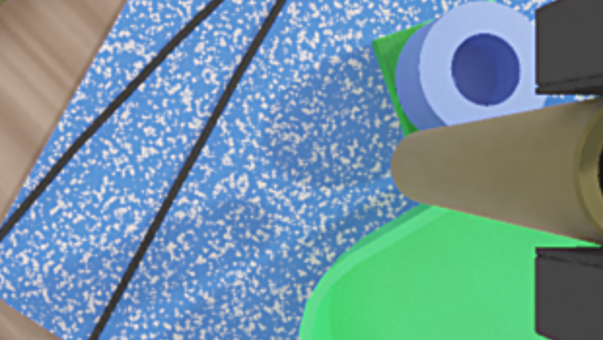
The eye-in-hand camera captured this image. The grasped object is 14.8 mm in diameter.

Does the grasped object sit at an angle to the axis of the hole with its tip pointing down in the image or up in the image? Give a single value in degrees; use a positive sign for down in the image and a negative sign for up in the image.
-1
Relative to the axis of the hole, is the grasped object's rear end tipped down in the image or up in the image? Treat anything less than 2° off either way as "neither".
neither
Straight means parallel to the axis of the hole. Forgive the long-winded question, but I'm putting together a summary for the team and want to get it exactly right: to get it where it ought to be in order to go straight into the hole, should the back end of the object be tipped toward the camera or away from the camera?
Away
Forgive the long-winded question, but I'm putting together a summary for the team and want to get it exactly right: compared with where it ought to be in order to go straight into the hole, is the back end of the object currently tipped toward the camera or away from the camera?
Toward
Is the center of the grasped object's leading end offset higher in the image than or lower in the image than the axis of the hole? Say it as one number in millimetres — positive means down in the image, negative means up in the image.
16
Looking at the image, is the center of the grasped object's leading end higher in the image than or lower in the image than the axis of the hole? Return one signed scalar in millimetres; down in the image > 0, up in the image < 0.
16
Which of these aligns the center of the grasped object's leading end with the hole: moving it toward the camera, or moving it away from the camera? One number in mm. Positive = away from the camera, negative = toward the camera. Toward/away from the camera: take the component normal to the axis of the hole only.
20
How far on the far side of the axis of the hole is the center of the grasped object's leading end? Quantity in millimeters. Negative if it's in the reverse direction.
-20
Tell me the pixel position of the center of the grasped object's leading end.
[426, 166]
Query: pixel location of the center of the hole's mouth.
[486, 69]
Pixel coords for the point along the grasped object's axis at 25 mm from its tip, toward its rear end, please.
[447, 167]
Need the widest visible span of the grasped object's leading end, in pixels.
73 px
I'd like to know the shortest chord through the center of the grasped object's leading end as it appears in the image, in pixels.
72 px
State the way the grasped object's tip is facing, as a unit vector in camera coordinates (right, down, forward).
[-0.10, 0.01, 0.99]
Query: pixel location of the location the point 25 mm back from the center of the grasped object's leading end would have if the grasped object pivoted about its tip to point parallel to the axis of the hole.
[466, 159]
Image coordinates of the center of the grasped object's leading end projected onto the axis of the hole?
[492, 67]
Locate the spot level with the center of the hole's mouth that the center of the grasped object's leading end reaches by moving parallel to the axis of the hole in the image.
[421, 167]
